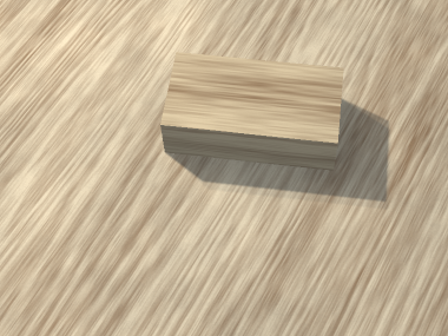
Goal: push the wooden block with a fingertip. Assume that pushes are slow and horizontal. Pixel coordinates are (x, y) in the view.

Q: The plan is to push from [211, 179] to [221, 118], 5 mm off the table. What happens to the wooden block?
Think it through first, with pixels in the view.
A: In the view, it goes mostly up.
The center of mass is at [253, 110]. Projected to the push's height, it's at [253, 119].
The push's line passes left of the center of mass.
Pushing up, left of the center of mass, turns it clockwise.
Answer: It slides, and turns clockwise by about 30° (seen from above).
